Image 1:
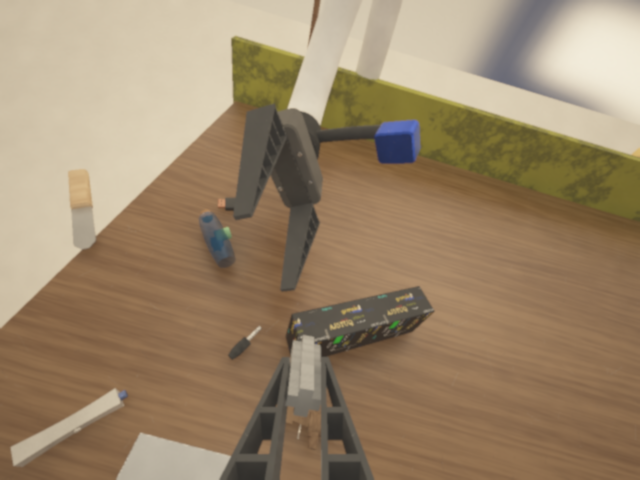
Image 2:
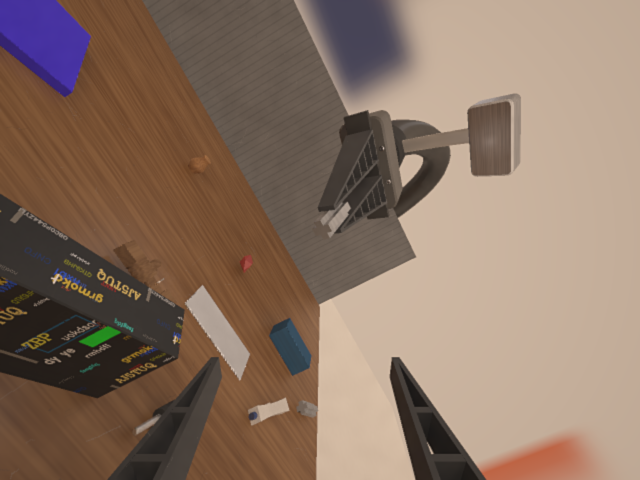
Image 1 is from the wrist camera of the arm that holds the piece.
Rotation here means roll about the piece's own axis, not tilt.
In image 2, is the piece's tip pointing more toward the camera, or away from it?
Toward
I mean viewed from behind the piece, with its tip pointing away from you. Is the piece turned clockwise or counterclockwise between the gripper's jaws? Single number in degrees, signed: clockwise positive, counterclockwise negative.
13
